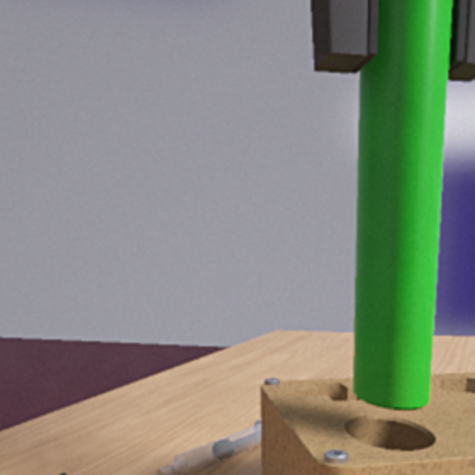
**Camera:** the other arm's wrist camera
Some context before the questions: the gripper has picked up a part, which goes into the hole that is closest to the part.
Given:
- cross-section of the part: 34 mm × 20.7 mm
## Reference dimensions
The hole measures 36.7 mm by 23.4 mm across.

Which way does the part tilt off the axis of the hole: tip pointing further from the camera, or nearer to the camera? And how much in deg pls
0°
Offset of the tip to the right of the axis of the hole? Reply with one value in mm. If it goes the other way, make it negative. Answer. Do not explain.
0.0
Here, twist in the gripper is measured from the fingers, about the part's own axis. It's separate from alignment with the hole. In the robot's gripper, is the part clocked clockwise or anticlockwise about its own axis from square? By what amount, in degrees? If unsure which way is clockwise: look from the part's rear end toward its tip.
0°
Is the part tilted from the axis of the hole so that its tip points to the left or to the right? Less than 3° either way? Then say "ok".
ok
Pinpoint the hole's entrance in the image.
(388, 431)
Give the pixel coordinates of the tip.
(389, 398)
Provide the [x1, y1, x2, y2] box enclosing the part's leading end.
[356, 387, 425, 410]
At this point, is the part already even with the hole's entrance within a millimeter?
no
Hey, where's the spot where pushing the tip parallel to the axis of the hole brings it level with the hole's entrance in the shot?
(388, 431)
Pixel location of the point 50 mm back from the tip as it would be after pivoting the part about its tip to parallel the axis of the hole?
(396, 221)
